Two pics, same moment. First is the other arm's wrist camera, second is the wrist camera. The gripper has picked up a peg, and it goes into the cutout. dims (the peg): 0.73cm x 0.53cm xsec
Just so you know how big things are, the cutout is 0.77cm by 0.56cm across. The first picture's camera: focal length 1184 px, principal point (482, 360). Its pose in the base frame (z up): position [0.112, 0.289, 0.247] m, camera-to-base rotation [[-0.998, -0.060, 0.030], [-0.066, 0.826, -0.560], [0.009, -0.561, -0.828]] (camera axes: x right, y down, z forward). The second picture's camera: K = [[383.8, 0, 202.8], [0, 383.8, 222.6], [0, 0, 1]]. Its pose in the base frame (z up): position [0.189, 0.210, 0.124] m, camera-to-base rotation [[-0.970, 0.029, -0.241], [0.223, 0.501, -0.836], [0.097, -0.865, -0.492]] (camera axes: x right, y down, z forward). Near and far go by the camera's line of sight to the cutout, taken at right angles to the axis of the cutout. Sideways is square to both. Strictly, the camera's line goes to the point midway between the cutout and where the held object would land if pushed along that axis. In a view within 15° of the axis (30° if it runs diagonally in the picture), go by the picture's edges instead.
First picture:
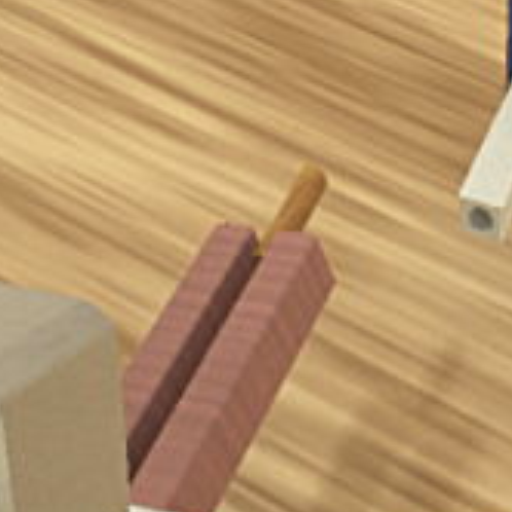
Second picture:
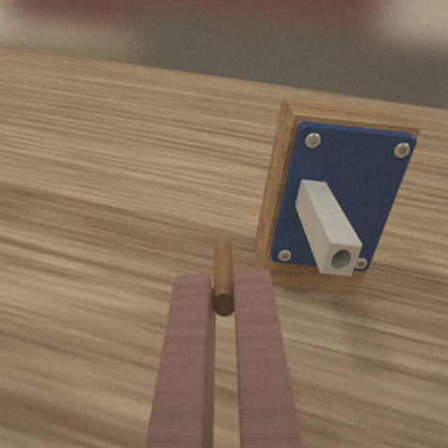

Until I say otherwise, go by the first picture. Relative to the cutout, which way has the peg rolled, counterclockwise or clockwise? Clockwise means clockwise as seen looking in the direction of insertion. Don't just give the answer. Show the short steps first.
Across its tip, its midline runs from (304, 176) to (326, 178)
Matched to the cutout, that would run from (303, 174) to (327, 180)
So it's rolled about 12° counterclockwise
Answer: Counterclockwise

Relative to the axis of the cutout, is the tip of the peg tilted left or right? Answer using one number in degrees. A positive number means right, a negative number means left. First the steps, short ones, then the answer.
Tip at (315, 177)
10 mm back along its center line: (296, 212)
If it were straight, that would be at (295, 211)
The difference has a component of 0.7 px right
At about 4.98 px/mm, that's 0.7 / 4.98 = 0.1 mm
Its rear end leans asin(0.1 / 10) = 1° that way, so its tip points left
Answer: -1

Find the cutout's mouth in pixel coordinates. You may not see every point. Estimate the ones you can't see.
(480, 220)

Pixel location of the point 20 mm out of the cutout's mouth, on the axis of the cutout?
(446, 293)

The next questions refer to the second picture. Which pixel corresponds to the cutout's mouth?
(341, 260)

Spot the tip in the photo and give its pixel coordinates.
(222, 246)

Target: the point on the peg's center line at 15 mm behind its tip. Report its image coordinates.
(223, 278)

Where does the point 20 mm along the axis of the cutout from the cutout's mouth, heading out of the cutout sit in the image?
(362, 305)

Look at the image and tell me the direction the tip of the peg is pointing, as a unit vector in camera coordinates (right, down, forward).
[0.03, -0.50, 0.87]

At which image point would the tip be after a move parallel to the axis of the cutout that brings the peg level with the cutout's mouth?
(222, 242)

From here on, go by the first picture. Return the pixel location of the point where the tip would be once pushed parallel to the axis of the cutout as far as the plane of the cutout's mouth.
(319, 171)

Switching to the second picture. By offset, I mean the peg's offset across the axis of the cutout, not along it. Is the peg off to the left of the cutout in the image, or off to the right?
It's off to the left.

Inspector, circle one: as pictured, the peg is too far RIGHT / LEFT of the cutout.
Left
